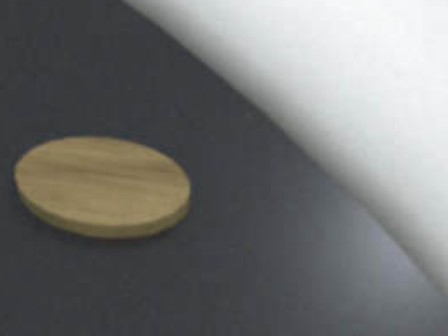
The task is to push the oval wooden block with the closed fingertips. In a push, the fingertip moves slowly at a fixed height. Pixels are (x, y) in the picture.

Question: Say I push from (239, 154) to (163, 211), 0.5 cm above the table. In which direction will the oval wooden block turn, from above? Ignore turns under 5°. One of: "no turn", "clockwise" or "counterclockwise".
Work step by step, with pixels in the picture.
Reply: In the picture, it goes mostly left.
The center of mass is at (102, 186).
The push's line passes below the center of mass.
Pushing left, below the center of mass, turns it clockwise.
Answer: clockwise
